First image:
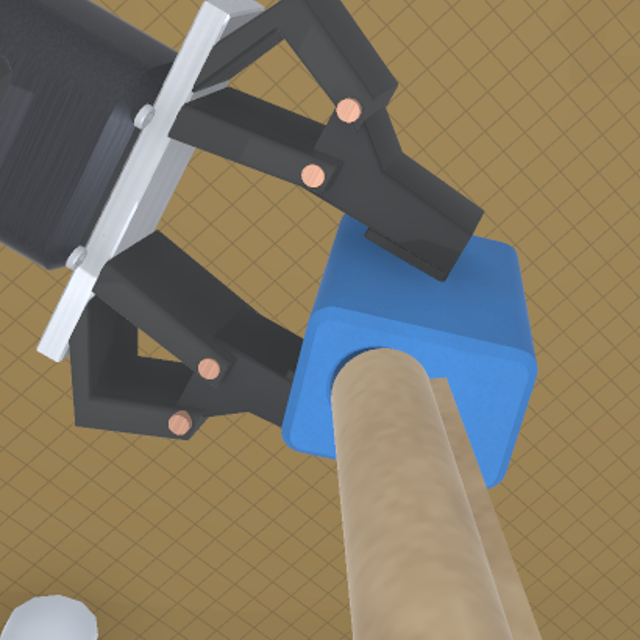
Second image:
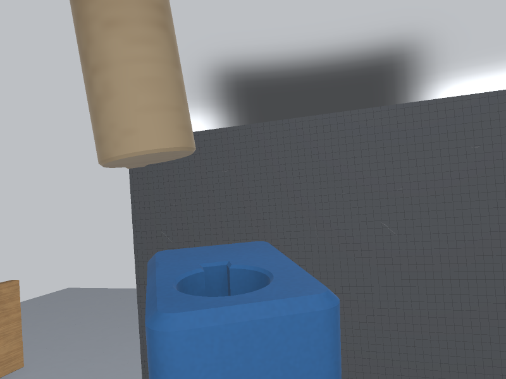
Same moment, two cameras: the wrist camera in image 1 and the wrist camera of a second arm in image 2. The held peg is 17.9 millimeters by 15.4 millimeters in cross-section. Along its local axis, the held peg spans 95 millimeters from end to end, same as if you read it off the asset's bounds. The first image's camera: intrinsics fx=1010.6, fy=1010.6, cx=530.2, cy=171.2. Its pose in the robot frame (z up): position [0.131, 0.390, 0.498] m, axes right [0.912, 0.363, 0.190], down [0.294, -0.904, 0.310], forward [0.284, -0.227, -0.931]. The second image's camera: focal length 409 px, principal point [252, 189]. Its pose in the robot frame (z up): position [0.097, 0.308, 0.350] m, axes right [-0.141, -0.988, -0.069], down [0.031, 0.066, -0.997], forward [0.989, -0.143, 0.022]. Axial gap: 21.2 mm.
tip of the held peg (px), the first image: [381, 393]
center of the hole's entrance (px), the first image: [375, 390]
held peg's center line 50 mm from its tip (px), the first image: [420, 585]
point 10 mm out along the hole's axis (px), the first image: [371, 418]
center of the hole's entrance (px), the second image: [223, 278]
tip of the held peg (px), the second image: [149, 159]
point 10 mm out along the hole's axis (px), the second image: [220, 222]
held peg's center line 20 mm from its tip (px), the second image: [127, 38]
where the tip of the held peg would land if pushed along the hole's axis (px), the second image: [157, 286]
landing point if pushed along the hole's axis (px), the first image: [389, 334]
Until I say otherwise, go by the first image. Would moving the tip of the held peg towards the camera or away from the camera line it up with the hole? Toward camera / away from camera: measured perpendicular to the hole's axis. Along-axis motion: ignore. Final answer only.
away
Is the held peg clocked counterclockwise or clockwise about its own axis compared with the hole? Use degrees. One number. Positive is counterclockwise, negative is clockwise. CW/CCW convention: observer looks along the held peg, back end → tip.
15
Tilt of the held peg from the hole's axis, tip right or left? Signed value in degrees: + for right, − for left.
-8
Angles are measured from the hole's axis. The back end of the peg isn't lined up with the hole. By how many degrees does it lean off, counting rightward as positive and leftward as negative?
+8°
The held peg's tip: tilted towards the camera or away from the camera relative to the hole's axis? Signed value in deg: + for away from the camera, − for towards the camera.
5
